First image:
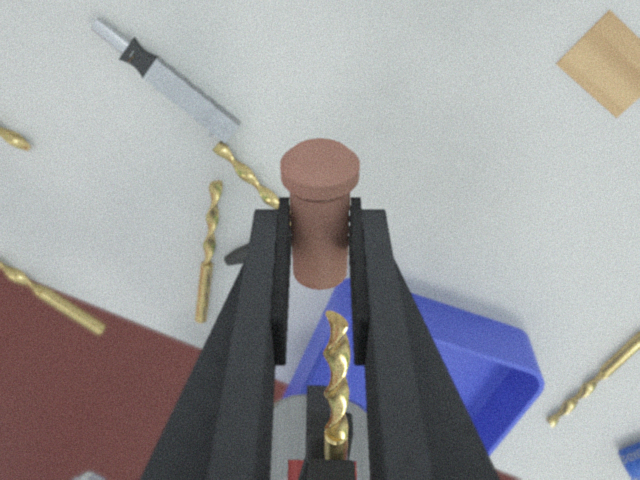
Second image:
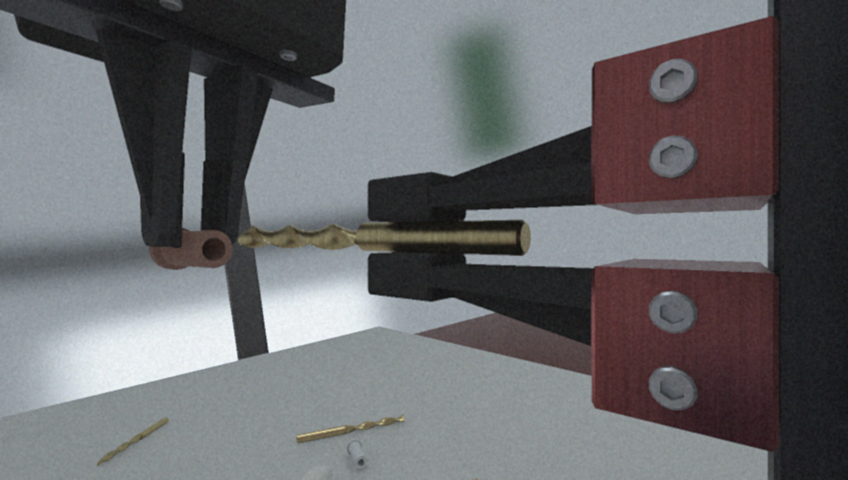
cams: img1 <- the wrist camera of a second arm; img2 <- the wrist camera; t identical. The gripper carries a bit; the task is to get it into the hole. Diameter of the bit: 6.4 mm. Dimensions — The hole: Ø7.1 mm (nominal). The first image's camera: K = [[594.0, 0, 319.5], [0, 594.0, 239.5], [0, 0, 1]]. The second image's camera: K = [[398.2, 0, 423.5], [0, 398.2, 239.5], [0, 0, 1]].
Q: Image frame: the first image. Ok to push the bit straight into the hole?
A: Not yet. Move the bit 4 mm to the left and 4 mm away from the viewer. Then guide it straight in.
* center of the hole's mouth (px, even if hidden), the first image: (320, 270)
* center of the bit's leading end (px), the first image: (336, 319)
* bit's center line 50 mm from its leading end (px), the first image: (336, 439)
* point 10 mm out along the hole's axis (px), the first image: (320, 302)
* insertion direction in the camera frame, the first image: [0.00, -0.75, -0.66]
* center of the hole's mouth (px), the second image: (214, 249)
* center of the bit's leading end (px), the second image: (245, 236)
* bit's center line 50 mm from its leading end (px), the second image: (376, 236)
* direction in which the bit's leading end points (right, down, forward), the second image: [-0.83, -0.01, 0.56]
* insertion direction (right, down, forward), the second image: [-0.82, 0.00, 0.57]
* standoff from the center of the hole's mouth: 11 mm
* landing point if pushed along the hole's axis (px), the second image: (225, 236)
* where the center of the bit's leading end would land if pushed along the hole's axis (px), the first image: (337, 283)
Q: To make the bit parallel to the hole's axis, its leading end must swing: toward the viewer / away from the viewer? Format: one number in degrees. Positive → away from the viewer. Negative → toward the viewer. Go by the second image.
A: 1
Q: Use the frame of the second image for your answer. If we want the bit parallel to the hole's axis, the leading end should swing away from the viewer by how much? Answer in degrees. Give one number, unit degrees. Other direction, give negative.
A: 1
